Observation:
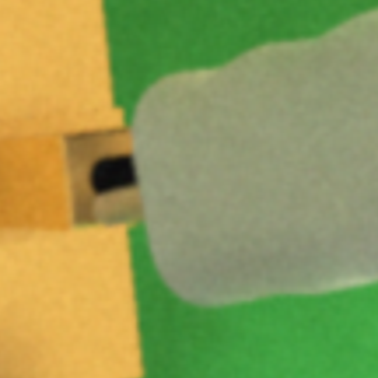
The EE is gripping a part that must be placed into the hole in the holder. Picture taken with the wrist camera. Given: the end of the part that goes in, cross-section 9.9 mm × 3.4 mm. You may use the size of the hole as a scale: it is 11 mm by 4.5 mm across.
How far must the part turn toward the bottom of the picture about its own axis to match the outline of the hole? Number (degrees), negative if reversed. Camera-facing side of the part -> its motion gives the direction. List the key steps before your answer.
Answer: Across its tip, its midline runs from (126, 192) to (132, 221)
Matched to the hole, that would run from (127, 192) to (131, 221)
So it's rolled about 1° toward the bottom of the picture
Final answer: -1

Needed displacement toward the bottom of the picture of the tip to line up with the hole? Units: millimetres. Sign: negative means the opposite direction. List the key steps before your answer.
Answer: Tip at (129, 206), hole at (136, 174)
Gap along the axis ≈ 2.3 mm
Pushed straight in, it lands at (119, 206)
Its miss has a component of 32.5 px toward the bottom of the picture
Scale that way ≈ 9.56 px/mm
Offset = 32.5 / 9.56 = 3.4 mm
Final answer: -3.4

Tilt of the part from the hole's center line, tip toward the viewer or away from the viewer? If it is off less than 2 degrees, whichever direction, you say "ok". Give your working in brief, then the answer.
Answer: If it were straight, the part would be seen about 28° from end-on
It's seen about 32° from end-on
Its tail end leans 32 - 28 = 4° away from the viewer, so its tip points toward the viewer
Final answer: Toward

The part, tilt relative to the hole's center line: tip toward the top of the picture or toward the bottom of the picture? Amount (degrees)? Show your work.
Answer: Tip at (129, 206)
30 mm back along its center line: (303, 168)
If it were straight, that would be at (286, 207)
The difference has a component of 38.2 px toward the top of the picture
At about 11.18 px/mm, that's 38.2 / 11.18 = 3.4 mm
Its tail end leans asin(3.4 / 30) = 7° that way, so its tip points toward the bottom of the picture
Final answer: 7 degrees down
